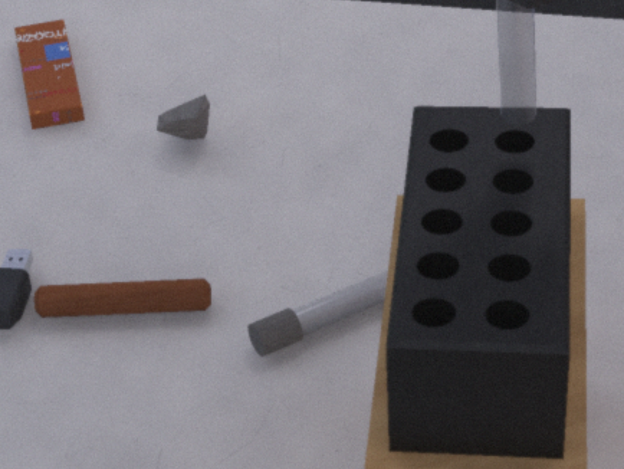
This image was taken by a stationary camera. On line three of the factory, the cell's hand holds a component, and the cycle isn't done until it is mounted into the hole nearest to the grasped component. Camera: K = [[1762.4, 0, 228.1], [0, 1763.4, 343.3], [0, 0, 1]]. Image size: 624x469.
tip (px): (519, 115)
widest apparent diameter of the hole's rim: 40 px
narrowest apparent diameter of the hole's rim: 23 px
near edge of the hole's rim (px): (514, 153)
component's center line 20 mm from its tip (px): (516, 50)
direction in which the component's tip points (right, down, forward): [0.14, 0.72, 0.68]
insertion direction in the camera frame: [0.08, 0.74, 0.67]
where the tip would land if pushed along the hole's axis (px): (517, 149)
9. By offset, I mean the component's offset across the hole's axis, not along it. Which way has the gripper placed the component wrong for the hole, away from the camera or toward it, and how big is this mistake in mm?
Toward the camera, 4 mm.
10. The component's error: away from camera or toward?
Toward the camera.
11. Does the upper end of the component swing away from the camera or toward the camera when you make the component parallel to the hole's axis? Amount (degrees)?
1° away
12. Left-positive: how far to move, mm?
1 mm
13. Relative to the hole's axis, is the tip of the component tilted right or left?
right
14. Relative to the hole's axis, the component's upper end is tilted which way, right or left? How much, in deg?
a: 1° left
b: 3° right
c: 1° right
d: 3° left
d
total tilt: 3°
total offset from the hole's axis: 4 mm
